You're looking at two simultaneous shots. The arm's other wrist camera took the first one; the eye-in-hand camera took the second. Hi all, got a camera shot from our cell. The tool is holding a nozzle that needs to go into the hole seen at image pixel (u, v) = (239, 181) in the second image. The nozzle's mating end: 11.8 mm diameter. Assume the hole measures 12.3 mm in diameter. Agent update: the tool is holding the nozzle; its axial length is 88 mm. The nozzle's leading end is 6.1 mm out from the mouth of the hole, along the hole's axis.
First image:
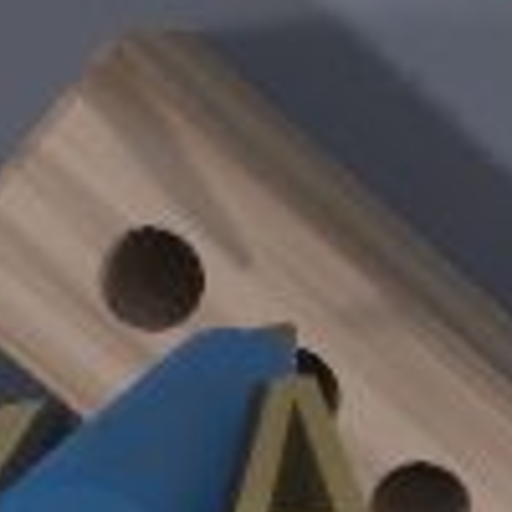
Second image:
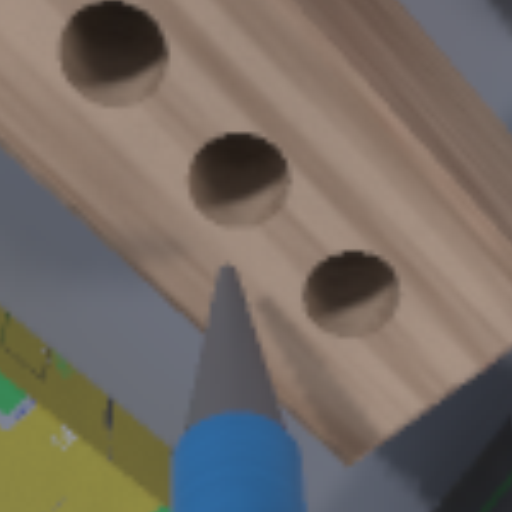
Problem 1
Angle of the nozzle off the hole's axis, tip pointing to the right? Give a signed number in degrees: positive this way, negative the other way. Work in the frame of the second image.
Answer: -1.6
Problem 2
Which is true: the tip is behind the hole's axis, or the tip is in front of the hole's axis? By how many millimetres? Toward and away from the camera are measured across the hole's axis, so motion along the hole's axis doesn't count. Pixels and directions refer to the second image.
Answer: Behind, 9 mm
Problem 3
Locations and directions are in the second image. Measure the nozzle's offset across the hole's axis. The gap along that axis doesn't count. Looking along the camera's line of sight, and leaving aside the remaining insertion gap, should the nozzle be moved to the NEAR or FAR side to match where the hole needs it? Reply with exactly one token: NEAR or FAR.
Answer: NEAR
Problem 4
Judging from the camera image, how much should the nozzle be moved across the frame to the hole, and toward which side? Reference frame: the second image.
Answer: 1 mm toward the right
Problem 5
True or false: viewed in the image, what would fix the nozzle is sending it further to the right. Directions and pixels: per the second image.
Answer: True
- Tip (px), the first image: (286, 332)
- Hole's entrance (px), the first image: (288, 397)
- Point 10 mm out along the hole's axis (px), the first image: (278, 418)
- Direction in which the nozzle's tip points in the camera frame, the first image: [0.06, -0.21, 0.98]
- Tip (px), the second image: (227, 273)
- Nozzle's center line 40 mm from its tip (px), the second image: (237, 478)
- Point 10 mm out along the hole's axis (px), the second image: (239, 221)
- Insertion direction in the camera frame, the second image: [-0.01, -0.66, 0.76]
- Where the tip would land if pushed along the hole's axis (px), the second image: (227, 248)
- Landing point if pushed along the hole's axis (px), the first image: (291, 322)
